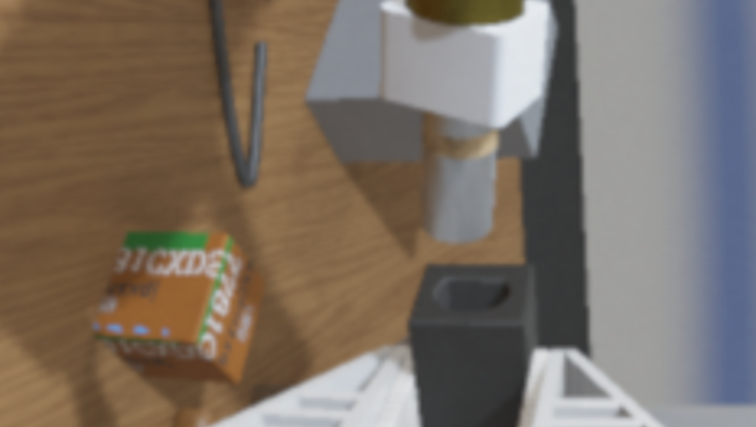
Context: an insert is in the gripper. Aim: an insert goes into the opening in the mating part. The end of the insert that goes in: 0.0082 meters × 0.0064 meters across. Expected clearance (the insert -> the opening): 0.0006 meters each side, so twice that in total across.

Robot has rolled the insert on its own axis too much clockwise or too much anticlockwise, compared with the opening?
clockwise
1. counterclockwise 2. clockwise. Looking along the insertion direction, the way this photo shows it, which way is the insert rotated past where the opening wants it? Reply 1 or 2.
2
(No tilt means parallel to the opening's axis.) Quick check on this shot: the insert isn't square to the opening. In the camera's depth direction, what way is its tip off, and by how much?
Away from the camera, 3°
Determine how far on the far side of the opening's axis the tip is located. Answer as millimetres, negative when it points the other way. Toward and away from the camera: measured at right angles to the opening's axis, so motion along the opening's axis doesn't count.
-8
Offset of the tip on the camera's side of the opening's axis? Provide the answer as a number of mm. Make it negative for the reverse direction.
8
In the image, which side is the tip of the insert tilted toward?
Left
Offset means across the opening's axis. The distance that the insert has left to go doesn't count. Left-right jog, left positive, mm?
-1 mm
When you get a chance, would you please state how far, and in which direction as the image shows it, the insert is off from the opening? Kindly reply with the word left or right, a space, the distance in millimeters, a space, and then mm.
left 1 mm
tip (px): (456, 225)
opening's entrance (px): (472, 291)
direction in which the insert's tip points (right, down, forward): [-0.09, 0.90, 0.42]
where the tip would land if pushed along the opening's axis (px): (464, 327)
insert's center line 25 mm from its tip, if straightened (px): (442, 13)
